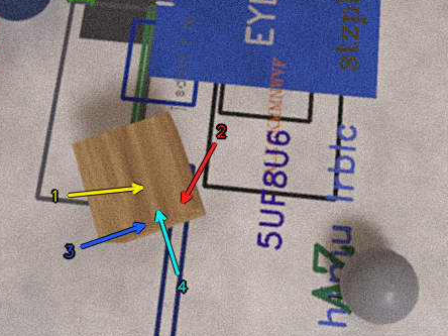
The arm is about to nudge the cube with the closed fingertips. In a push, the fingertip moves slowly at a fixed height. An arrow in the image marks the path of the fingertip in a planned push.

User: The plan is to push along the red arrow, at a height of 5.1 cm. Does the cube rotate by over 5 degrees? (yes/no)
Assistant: yes
